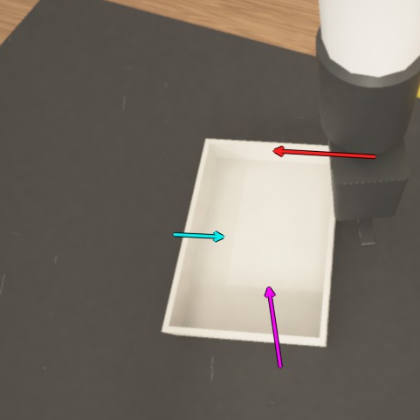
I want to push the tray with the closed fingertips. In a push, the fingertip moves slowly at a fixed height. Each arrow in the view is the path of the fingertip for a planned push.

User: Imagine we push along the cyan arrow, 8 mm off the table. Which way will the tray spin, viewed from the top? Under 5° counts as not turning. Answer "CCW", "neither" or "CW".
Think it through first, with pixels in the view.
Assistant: The push goes from (174, 234) to (222, 236).
In the view, it goes mostly right.
The center of mass is at (263, 238).
The push's line passes through the center of mass.
Pushing right, through the center of mass, slides it with almost no turn.
Answer: neither
